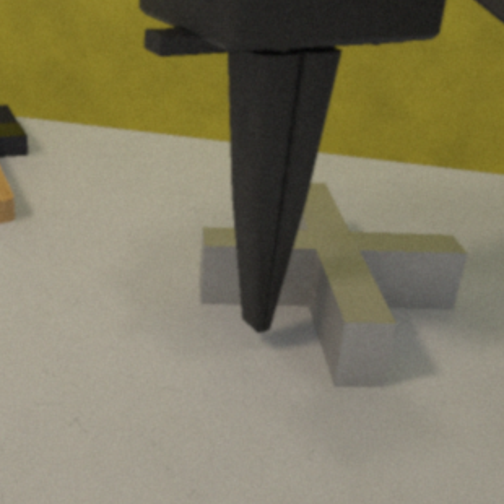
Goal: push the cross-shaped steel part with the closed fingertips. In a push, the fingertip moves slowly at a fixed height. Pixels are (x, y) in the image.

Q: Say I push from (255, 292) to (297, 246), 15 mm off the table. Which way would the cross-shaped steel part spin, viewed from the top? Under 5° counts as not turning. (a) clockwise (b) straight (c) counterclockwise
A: a
